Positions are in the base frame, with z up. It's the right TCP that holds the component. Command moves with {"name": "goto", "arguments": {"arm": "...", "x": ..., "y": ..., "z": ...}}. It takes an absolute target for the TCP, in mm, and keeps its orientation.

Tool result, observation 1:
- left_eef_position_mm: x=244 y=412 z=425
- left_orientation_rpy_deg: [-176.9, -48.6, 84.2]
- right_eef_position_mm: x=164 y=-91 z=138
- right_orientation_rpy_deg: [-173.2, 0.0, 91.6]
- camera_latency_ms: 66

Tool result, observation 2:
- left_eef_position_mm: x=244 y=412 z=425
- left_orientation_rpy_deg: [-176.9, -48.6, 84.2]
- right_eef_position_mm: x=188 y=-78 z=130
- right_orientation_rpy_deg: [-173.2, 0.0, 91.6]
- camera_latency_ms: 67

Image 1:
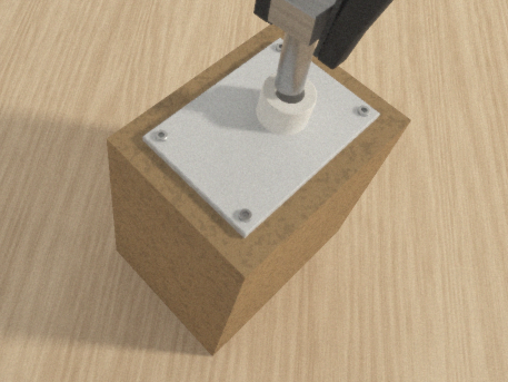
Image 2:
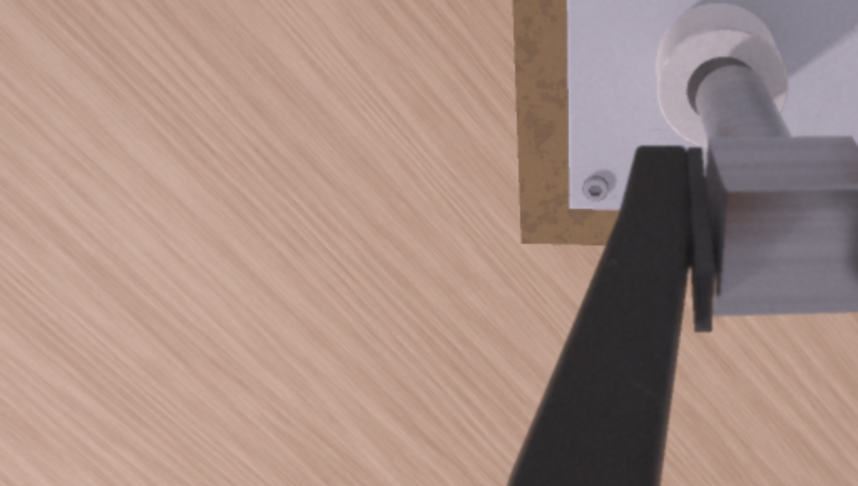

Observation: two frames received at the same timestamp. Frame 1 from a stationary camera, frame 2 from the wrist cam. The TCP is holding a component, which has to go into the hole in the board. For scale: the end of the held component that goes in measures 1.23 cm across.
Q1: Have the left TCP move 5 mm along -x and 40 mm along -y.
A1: {"name": "goto", "arguments": {"arm": "left", "x": 239, "y": 372, "z": 425}}

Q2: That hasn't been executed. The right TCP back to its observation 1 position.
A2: {"name": "goto", "arguments": {"arm": "right", "x": 164, "y": -91, "z": 138}}

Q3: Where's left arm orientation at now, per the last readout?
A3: [-176.9, -48.6, 84.2]
